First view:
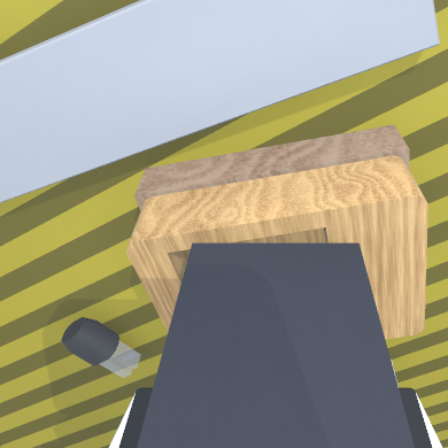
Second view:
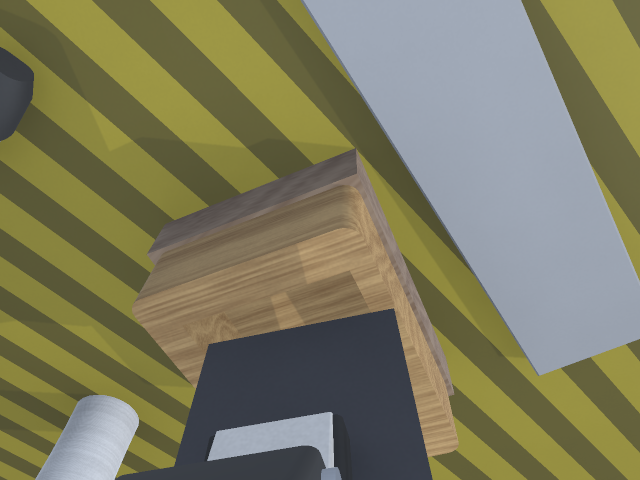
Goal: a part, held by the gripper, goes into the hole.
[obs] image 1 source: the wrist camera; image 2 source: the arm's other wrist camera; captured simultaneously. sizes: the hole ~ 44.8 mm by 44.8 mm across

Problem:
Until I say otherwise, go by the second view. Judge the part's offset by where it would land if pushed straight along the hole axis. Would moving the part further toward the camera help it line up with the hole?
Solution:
Yes

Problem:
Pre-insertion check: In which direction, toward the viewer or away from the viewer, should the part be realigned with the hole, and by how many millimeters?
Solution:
Toward the viewer, 2.6 mm

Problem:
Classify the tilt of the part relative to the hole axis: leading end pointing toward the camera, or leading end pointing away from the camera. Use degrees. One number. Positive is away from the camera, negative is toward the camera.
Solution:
3

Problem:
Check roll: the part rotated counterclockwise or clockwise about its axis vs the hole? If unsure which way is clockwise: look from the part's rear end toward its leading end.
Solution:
clockwise

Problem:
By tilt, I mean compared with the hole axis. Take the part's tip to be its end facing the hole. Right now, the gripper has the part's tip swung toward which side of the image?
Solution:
Left

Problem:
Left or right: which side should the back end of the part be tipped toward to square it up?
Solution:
Left
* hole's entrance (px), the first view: (261, 293)
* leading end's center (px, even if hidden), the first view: (275, 300)
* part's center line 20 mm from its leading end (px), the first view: (275, 362)
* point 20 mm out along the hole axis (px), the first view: (262, 353)
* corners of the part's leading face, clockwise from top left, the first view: (195, 243), (355, 243), (342, 348), (208, 348)
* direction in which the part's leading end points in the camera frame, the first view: [0.00, -0.50, 0.87]
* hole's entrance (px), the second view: (302, 361)
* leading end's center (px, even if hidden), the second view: (321, 390)
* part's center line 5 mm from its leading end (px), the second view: (321, 406)
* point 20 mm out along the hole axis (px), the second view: (295, 429)
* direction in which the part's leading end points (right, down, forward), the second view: [0.00, -0.50, 0.87]
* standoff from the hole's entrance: 6.5 mm
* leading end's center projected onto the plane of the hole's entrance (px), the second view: (322, 370)
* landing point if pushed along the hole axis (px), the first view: (274, 283)
